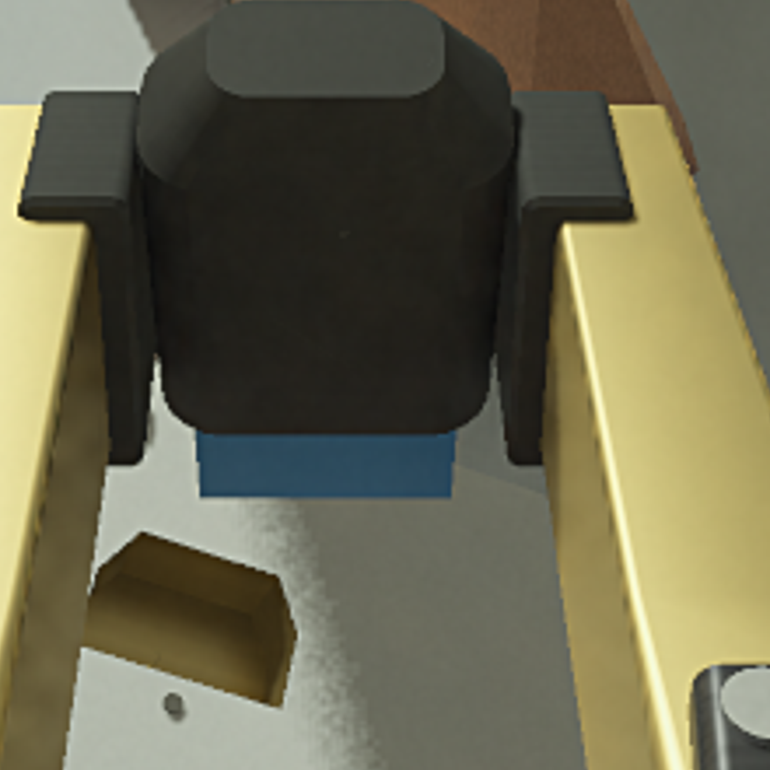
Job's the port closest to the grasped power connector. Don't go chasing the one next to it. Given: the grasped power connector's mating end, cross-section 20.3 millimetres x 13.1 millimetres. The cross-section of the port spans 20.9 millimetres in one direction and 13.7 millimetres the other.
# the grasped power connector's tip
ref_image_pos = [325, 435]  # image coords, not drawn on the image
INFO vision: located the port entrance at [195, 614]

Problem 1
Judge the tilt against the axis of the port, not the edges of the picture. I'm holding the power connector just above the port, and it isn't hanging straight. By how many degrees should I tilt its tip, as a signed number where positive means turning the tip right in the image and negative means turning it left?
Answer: -17.6°
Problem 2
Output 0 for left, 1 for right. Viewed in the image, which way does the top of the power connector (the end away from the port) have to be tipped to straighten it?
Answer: 1
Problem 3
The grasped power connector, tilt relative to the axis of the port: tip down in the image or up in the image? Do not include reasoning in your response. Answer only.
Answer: Down
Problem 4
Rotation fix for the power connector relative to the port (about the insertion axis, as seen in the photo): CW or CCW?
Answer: CW
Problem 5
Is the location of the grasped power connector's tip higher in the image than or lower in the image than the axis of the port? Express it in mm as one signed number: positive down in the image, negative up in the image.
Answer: +0.3
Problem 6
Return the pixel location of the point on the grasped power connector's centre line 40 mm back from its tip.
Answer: [325, 88]
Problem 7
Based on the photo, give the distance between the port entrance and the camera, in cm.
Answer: 20.3 cm
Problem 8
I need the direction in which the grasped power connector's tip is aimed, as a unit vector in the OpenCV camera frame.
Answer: [0.00, 0.66, 0.75]
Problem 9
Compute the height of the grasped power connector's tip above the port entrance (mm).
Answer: 38.4 mm
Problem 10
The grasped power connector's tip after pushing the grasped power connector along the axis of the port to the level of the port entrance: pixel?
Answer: [206, 618]
